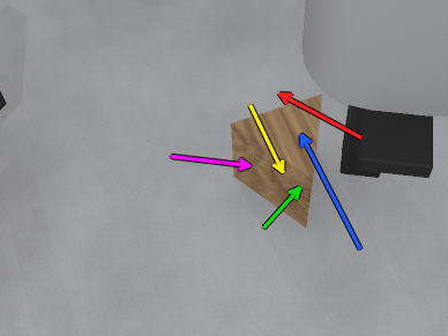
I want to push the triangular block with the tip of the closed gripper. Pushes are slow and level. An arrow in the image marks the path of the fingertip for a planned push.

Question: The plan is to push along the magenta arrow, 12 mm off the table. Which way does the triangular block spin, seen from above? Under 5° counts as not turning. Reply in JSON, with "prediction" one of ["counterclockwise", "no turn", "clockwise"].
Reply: {"prediction": "no turn"}
